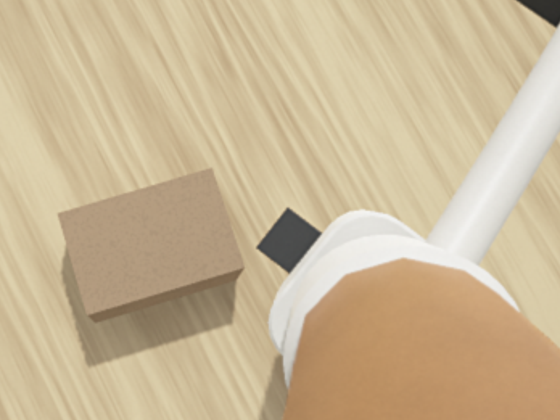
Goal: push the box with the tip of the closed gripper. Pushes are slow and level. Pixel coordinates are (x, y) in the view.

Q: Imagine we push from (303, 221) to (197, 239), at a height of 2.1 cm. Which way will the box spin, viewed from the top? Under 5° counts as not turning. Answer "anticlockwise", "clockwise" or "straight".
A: straight
